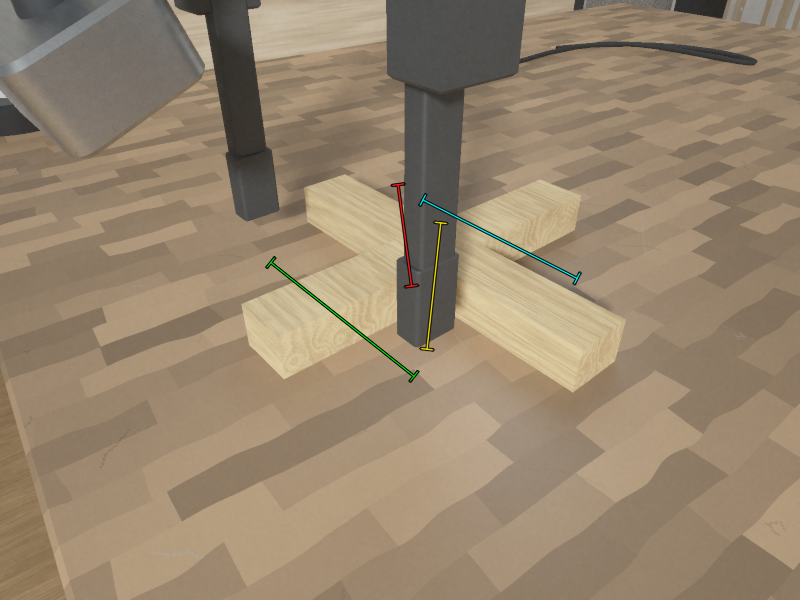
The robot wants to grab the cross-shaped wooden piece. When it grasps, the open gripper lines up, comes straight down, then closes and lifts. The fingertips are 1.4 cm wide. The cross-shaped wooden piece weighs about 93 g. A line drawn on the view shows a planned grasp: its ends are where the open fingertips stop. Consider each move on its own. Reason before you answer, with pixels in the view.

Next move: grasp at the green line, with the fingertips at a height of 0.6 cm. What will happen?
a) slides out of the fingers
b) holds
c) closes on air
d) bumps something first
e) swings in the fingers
Open fingertips: (270, 262) and (414, 376)
Way in: clear.
The fingers overlap it by 1.3 cm from their tips.
Width at the pads: 2.5 cm
Once gripped, the pads press on it head-on.
Weight: about 93 g
Center of mass: (435, 261), 5.4 cm horizontally from the middle of where it's gripped
The pads can hold that.
Answer: b

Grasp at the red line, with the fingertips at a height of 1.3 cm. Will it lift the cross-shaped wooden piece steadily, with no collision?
Open fingertips: (398, 184) and (411, 286)
Way in: a finger hits the cross-shaped wooden piece at (392, 277).
Answer: No
